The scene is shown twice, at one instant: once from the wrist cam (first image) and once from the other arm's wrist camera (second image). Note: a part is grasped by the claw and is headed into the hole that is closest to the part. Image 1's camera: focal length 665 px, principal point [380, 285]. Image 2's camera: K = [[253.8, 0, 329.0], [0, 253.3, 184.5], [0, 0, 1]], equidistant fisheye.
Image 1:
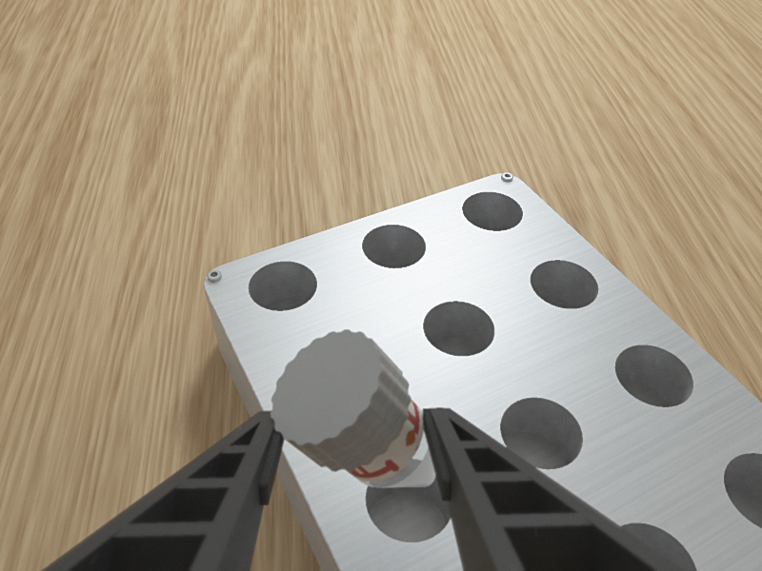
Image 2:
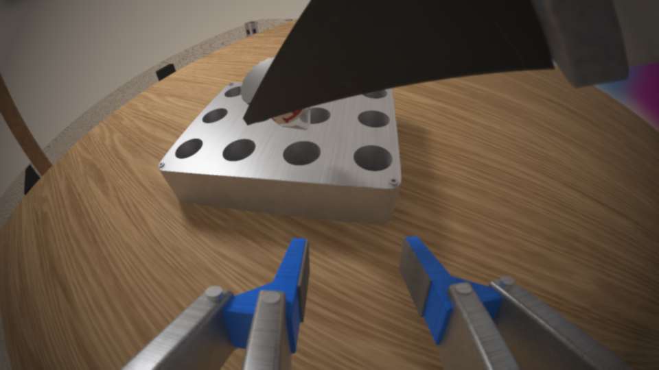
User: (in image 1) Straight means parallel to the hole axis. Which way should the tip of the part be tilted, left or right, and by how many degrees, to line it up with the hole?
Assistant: Left, 30 degrees

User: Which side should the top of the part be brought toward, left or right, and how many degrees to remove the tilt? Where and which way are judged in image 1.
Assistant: Right, 30°

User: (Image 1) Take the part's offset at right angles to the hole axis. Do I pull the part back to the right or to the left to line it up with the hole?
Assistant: left

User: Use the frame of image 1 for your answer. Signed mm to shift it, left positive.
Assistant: 3.5 mm

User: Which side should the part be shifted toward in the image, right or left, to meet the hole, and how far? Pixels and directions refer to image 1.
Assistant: Left, 3.5 mm

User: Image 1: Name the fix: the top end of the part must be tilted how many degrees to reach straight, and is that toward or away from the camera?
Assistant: 6 degrees away from the camera

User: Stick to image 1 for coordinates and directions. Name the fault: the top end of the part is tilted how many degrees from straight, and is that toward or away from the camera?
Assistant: 6 degrees toward the camera

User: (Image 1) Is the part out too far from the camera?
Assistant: No

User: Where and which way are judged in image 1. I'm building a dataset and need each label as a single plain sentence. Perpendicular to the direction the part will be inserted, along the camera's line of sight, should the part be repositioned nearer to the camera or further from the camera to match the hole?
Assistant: It should be repositioned further from the camera.

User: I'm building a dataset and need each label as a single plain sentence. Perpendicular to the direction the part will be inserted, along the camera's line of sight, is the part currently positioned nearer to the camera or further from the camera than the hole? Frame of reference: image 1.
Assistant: It is positioned nearer to the camera.
